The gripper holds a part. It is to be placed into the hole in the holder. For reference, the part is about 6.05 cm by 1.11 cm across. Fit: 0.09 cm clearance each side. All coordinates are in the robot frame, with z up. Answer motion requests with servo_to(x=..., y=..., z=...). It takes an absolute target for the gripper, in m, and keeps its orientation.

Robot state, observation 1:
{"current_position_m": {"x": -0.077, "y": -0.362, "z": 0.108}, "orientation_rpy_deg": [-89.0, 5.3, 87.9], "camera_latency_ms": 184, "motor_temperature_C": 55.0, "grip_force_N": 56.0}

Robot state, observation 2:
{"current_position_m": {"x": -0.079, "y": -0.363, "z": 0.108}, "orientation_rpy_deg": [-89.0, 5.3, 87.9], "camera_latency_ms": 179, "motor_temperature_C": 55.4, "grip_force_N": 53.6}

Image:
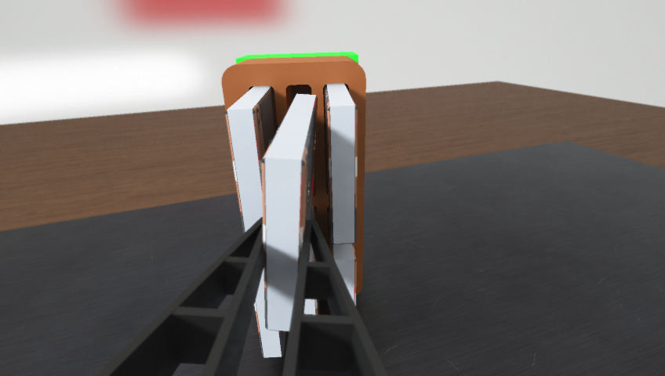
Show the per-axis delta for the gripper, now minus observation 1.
{"x": -0.002, "y": -0.001, "z": 0.000}
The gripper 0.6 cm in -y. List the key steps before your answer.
Now at {"x": -0.079, "y": -0.363, "z": 0.108}
Move by {"x": 0.000, "y": -0.006, "z": 0.000}
x: -0.079 + 0.000 = -0.079
y: -0.363 - 0.006 = -0.369
z: 0.108 + 0.000 = 0.108
So: servo_to(x=-0.079, y=-0.369, z=0.108)
